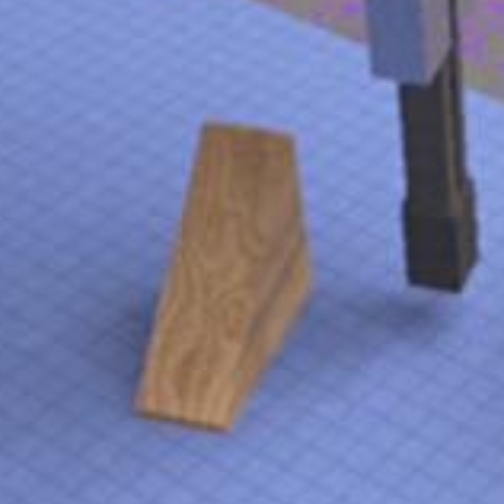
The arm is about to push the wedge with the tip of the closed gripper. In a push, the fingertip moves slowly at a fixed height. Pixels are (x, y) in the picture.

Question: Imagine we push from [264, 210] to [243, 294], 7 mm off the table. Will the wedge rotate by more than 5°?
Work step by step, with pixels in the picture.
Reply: In the picture, it goes mostly down.
The center of mass is at [233, 276]. Projected to the push's height, it's at [237, 305].
The push's line passes through the center of mass.
Pushing down, through the center of mass, slides it with almost no turn.
Answer: No
